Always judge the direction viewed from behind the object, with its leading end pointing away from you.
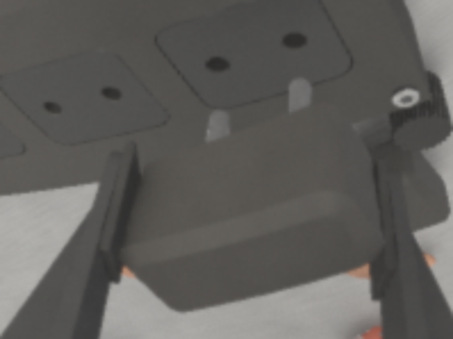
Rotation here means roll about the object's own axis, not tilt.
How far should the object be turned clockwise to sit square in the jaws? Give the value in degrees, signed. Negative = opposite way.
31

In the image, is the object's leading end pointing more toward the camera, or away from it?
away
